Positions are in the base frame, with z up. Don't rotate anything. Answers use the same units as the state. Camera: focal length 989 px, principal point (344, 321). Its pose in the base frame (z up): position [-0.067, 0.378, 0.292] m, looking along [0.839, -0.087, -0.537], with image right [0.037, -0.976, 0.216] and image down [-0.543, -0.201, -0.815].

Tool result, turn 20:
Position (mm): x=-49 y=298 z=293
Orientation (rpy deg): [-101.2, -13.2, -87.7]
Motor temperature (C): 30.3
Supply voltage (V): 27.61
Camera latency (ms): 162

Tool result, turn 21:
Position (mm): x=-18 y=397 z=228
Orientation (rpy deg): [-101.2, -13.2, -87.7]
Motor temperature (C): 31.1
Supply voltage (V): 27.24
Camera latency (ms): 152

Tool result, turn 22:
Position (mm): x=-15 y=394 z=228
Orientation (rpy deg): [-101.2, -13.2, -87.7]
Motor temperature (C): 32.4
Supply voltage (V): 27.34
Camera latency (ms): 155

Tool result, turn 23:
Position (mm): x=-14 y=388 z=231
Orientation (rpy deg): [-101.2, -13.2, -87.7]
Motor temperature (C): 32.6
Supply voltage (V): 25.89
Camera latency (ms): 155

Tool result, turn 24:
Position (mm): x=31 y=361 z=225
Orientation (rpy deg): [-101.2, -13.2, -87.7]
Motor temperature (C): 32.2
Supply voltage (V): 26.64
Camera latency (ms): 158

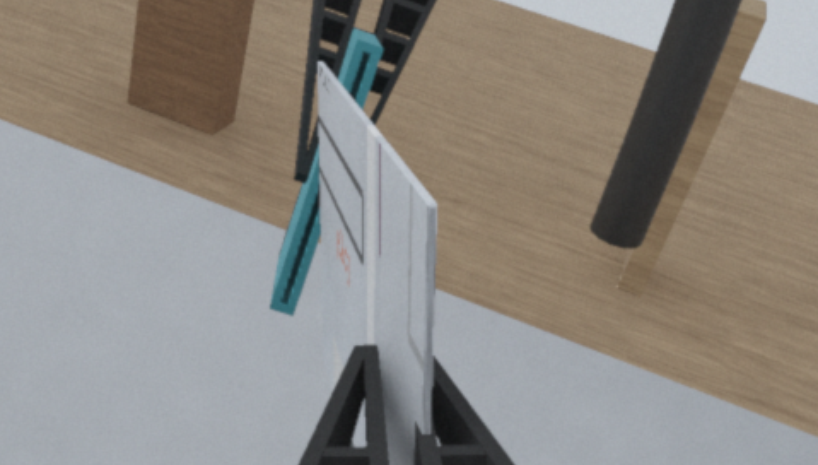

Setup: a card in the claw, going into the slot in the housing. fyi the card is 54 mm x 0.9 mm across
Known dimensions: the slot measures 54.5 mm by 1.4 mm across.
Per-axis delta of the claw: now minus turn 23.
x=45 y=-27 z=-6

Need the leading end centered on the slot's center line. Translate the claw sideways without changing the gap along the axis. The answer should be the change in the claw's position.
x=0 y=0 z=0

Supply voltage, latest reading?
26.64 V
